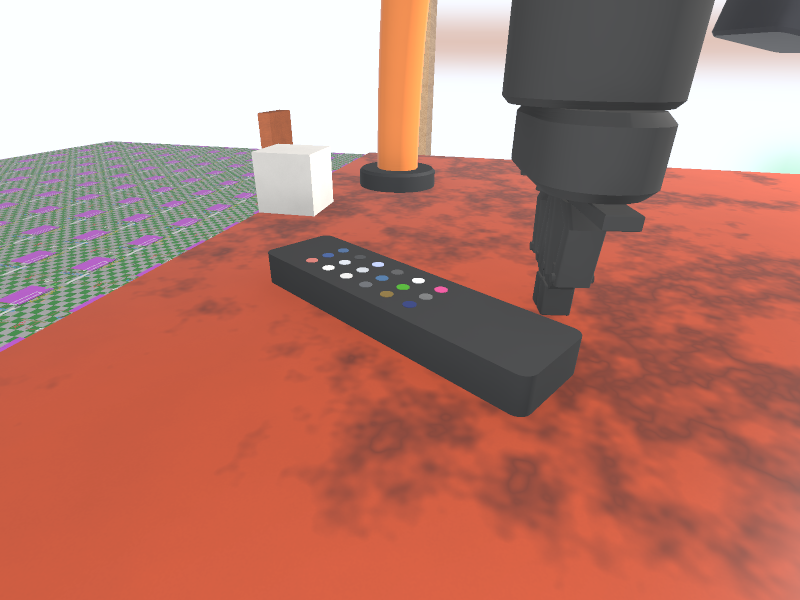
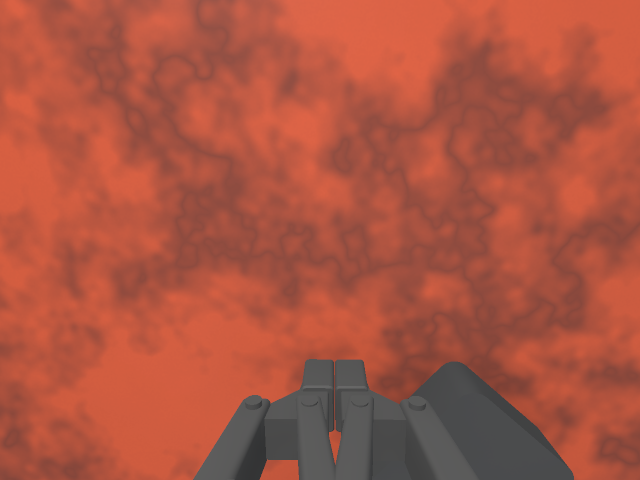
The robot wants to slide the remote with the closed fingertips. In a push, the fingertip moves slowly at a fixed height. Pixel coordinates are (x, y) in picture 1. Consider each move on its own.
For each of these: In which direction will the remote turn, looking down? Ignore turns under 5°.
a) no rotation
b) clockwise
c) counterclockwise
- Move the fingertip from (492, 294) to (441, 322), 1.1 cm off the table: b
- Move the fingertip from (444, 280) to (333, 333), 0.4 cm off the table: c
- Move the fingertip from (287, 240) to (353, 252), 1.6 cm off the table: b
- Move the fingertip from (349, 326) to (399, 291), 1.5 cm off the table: a
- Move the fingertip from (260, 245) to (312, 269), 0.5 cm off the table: a
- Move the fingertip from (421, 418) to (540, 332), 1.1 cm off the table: c
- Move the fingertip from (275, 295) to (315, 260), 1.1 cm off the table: b
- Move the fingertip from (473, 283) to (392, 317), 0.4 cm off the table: b
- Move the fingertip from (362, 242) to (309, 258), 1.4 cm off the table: c
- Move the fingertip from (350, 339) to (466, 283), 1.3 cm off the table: c
